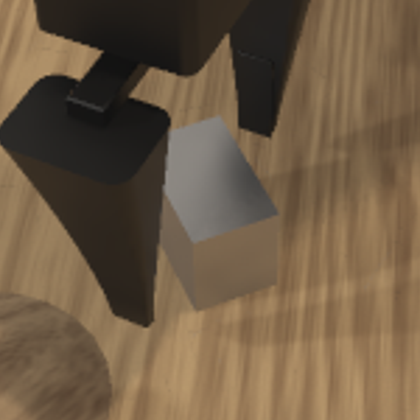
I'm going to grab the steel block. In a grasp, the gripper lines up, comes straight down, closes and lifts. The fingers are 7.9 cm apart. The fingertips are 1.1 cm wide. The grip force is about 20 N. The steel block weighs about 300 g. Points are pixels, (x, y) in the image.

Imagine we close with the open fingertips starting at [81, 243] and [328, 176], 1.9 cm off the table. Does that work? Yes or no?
Yes
